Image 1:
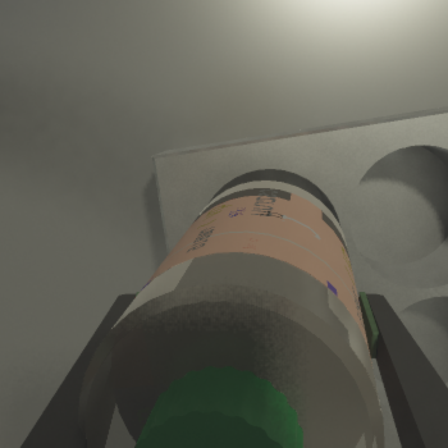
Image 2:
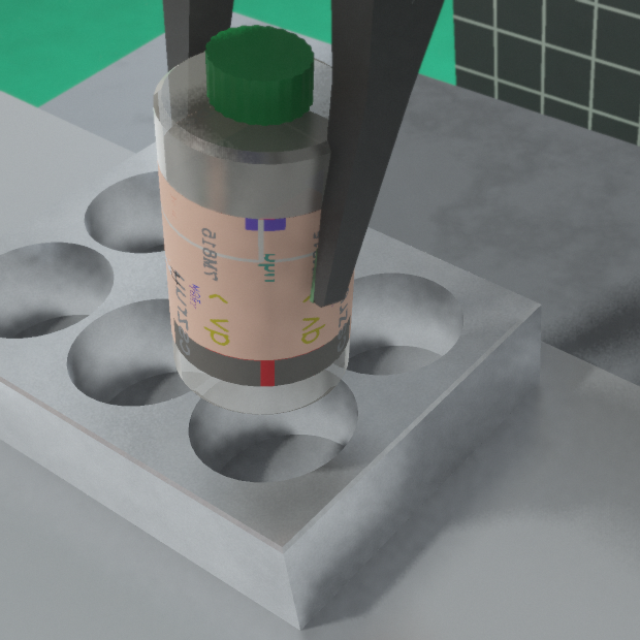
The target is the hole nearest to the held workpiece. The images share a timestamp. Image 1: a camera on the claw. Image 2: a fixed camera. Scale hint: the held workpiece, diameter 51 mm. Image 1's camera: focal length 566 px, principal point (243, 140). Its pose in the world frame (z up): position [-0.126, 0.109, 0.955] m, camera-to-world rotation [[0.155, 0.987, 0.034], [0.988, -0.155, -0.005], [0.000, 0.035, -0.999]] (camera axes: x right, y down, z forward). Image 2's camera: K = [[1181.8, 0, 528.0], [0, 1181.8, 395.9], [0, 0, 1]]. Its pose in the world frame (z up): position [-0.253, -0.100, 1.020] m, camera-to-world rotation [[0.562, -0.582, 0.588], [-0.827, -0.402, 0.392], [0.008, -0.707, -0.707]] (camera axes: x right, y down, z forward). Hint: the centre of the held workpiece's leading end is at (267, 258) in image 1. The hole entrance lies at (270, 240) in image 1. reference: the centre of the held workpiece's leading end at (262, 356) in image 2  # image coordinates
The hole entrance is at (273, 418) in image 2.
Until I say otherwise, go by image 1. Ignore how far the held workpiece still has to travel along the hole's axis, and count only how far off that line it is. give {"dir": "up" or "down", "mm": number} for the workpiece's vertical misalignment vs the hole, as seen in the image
{"dir": "up", "mm": 0.7}

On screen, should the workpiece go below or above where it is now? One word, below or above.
below

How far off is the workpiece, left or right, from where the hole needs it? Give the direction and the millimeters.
2.3 mm left

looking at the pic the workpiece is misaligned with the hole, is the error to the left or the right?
to the left

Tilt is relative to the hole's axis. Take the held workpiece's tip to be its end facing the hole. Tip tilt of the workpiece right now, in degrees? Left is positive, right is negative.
-7°

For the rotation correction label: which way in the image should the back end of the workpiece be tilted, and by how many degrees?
Right, 7°

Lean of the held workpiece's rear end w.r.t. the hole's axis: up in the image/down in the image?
Down

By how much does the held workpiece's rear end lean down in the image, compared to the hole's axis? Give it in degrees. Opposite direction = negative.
5
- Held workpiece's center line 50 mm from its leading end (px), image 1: (250, 328)
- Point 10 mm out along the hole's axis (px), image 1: (271, 246)
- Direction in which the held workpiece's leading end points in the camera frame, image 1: [0.12, -0.12, 0.99]
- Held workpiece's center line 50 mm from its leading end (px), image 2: (261, 225)
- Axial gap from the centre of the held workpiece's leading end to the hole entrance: 29.2 mm
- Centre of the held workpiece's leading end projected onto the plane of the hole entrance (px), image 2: (276, 423)
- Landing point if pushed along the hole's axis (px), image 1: (263, 238)
